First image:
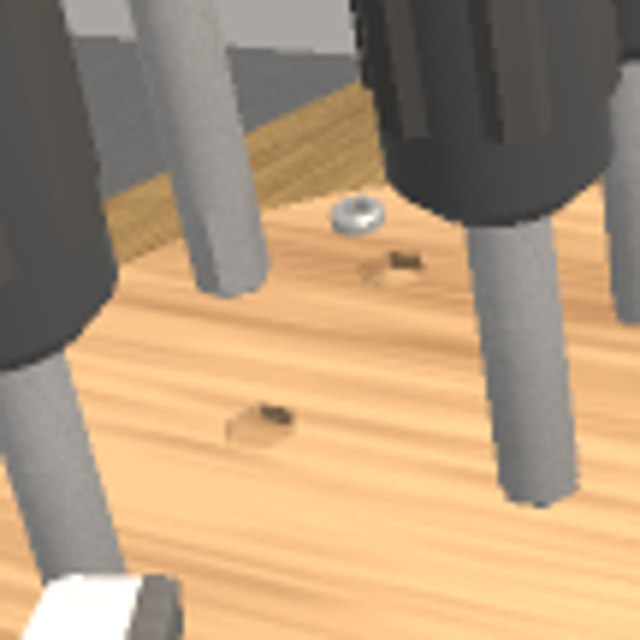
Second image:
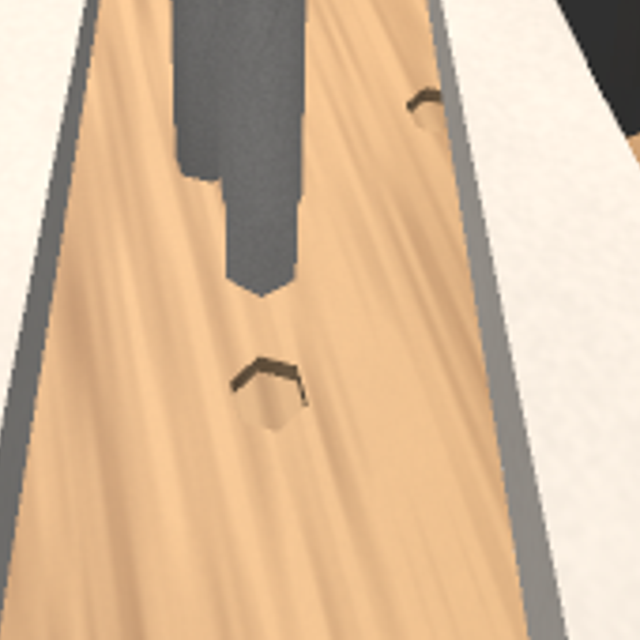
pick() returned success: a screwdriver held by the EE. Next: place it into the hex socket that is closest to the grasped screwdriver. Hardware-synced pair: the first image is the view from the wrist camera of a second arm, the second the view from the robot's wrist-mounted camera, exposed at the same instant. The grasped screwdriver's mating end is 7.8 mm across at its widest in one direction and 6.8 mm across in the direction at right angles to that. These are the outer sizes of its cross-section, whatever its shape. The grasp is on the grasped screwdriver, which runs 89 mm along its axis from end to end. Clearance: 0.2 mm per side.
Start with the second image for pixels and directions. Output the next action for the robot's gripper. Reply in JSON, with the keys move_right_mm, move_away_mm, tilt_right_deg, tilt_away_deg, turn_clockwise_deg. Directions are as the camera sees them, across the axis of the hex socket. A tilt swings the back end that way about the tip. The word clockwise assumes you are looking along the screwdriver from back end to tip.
{"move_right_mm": 0.7, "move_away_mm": -0.2, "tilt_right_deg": 0, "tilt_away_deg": 1, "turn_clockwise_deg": -14}
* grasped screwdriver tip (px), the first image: [235, 281]
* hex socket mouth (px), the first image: [259, 427]
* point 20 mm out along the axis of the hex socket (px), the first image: [223, 262]
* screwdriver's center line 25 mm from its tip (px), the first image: [182, 51]
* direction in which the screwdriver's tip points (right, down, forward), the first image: [0.14, 0.87, 0.47]
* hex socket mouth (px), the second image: [268, 392]
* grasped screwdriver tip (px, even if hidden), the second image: [261, 264]
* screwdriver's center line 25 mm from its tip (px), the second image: [262, 68]
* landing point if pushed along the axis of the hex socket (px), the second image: [261, 390]
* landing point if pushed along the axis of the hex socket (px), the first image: [265, 424]
